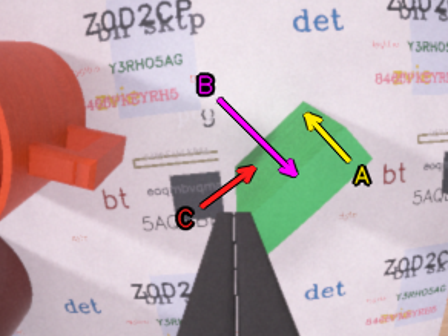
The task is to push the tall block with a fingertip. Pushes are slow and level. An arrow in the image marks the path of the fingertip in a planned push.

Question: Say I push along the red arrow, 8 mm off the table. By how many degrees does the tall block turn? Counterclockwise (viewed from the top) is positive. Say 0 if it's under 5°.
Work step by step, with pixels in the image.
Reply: The push goes from (202, 205) to (252, 168).
In the image, it goes mostly right.
The center of mass is at (289, 163). Projected to the push's height, it's at (280, 147).
The push's line passes through the center of mass.
Pushing right, through the center of mass, slides it with almost no turn.
Answer: 0
